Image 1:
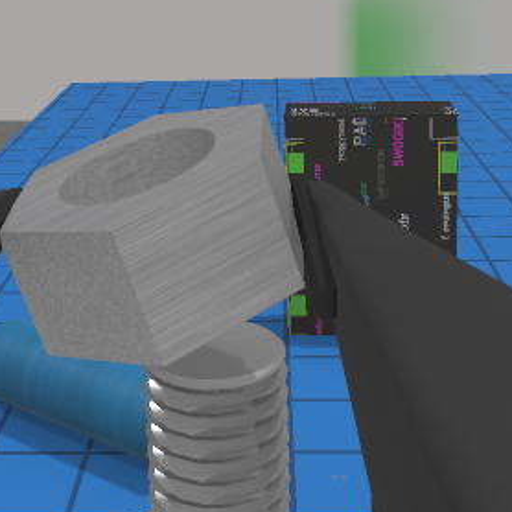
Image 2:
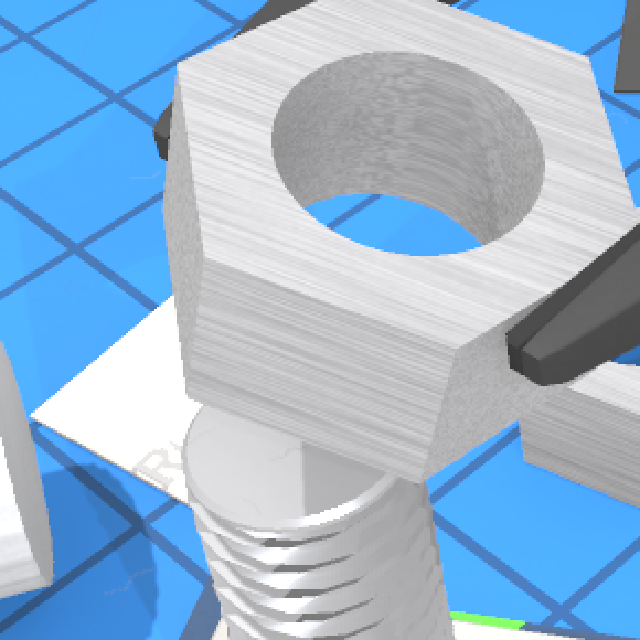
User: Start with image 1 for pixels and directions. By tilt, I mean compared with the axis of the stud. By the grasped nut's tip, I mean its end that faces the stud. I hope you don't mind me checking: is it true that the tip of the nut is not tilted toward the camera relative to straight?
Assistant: Yes

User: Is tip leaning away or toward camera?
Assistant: away

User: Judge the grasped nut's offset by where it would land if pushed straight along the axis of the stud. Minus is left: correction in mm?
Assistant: 4.8 mm

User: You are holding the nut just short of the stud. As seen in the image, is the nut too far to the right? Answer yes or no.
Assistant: No

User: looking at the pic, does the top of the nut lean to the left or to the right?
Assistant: left

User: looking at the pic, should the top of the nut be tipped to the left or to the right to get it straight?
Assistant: right

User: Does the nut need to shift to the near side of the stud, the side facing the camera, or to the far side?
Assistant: far
